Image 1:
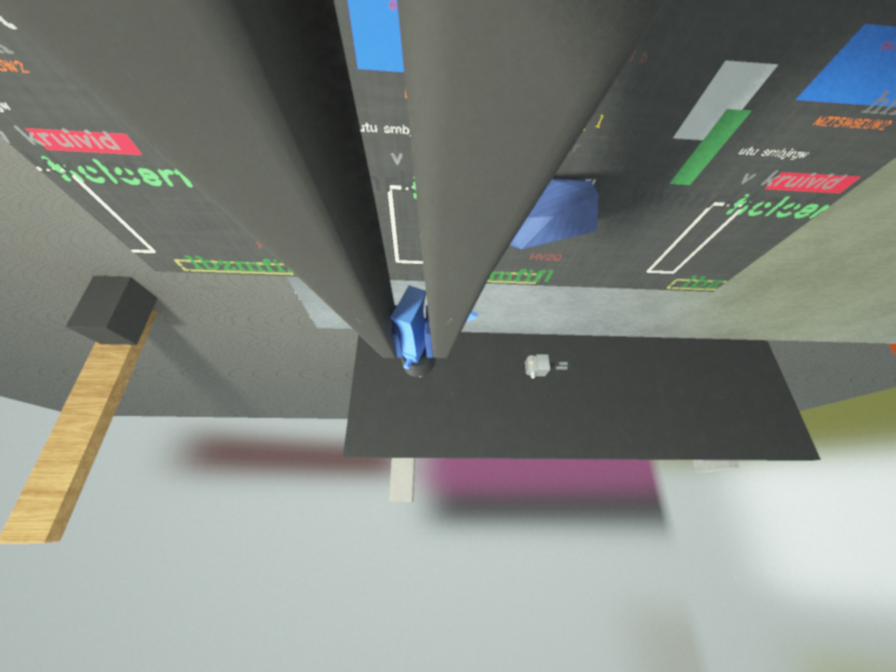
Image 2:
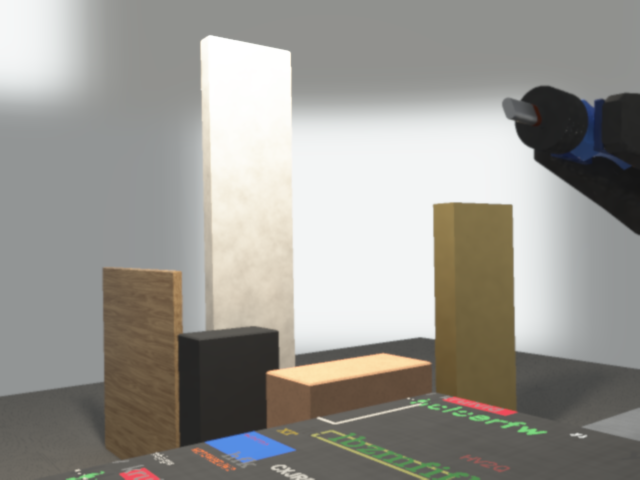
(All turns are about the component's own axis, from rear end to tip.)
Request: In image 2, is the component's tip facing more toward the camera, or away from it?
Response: toward
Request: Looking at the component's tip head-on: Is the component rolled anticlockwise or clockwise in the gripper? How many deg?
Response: anticlockwise, 21.5°
